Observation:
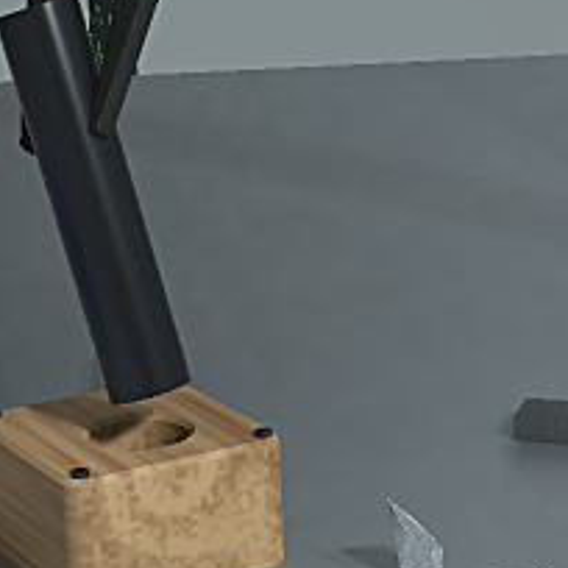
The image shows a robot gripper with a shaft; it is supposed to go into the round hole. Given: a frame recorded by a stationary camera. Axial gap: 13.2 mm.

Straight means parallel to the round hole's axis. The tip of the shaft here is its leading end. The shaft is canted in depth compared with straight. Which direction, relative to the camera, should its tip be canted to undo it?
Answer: Away from the camera

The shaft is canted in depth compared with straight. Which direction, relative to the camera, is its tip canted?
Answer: Toward the camera

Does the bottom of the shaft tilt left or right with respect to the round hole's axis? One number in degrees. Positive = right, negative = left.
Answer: 13

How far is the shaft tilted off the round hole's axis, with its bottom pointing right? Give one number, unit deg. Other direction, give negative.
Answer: 13

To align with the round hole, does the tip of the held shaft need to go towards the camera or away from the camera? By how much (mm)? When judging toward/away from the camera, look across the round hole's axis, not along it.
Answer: Can't tell exactly from this view: somewhere between 0.0 mm and 11.0 mm away. A closer look or another angle would help.

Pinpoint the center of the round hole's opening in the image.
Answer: (138,431)

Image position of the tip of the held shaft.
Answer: (150,390)

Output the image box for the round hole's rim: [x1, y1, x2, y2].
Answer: [87, 414, 189, 448]

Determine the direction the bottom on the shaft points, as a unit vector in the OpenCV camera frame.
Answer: [0.29, 0.95, 0.13]

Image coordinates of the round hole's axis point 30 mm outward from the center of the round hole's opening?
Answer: (132,331)

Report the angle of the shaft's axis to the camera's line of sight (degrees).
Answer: 81

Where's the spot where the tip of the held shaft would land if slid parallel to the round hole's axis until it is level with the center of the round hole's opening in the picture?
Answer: (153,434)
